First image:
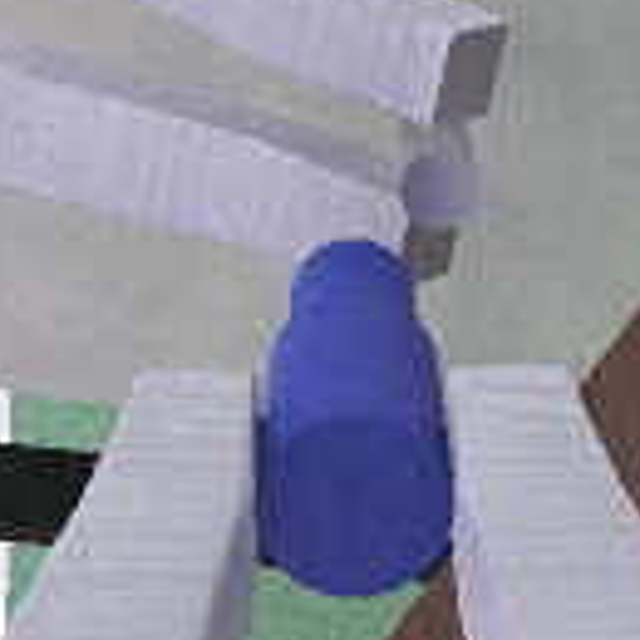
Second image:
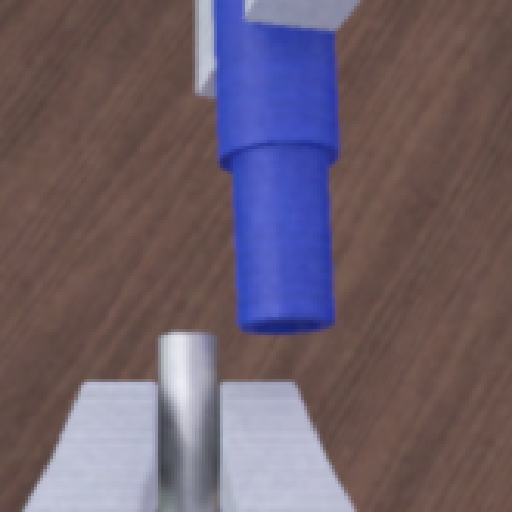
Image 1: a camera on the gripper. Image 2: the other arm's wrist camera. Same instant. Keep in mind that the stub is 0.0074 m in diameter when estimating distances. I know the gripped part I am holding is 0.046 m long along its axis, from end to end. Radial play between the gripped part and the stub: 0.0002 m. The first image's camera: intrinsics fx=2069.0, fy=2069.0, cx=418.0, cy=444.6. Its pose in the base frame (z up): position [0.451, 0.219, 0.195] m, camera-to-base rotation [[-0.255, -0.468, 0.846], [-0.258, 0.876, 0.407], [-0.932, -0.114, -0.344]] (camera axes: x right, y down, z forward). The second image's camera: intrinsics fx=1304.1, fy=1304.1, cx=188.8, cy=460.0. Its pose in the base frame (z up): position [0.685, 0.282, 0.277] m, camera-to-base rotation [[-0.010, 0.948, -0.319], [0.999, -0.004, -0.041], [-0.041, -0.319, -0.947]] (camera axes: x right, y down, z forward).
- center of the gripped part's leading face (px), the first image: [353, 296]
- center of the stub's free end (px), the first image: [440, 190]
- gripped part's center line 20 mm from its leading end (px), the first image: [353, 375]
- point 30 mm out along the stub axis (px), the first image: [456, 313]
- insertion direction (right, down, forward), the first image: [-0.03, -0.43, 0.90]
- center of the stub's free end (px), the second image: [189, 338]
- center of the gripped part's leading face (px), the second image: [286, 326]
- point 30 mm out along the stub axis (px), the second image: [189, 101]
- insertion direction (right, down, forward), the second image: [0.00, 1.00, -0.09]
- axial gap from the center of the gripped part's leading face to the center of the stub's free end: 0.4 mm
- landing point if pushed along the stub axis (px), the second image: [286, 329]
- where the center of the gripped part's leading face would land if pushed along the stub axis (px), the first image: [353, 295]

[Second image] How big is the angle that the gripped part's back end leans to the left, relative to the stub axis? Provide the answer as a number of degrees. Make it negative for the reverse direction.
2

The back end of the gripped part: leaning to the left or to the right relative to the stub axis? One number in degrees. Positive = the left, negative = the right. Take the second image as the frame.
2

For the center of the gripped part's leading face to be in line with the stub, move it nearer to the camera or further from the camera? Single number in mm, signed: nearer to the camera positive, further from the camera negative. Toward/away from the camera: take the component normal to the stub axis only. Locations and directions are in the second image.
-5.2

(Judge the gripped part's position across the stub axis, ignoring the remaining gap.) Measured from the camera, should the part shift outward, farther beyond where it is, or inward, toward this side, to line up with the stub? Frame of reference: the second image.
Outward

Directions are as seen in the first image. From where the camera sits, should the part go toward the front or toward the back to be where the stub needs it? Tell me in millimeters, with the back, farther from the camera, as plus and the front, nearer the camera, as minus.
-9.5 mm

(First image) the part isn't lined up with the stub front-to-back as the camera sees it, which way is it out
back, away from the camera
